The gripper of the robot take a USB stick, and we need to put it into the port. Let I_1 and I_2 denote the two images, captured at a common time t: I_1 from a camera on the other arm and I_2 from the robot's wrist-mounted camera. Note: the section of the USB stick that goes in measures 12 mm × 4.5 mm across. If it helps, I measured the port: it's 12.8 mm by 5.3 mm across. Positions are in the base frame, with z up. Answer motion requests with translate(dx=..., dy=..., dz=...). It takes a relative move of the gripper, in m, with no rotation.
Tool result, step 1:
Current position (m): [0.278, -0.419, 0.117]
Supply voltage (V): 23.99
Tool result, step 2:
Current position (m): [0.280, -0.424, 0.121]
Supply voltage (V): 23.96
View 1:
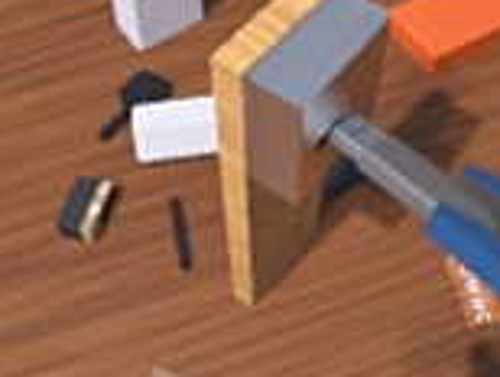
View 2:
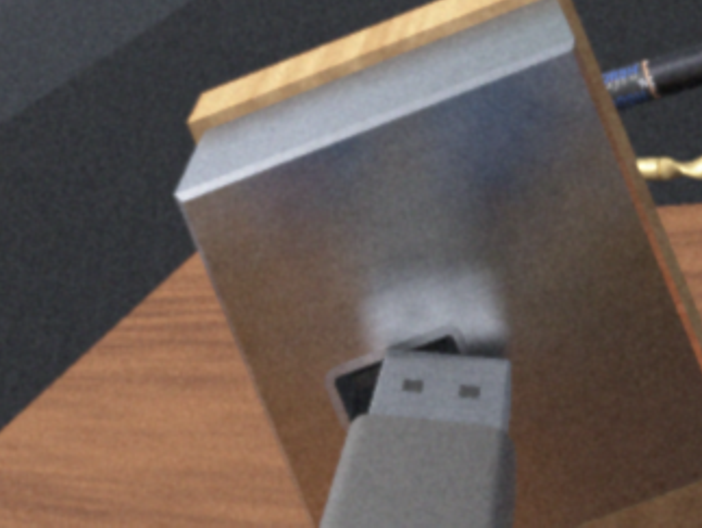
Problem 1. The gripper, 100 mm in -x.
translate(dx=-0.100, dy=0.000, dz=0.000)
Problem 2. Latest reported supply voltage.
23.96 V
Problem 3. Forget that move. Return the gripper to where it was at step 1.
translate(dx=-0.002, dy=0.005, dz=-0.004)
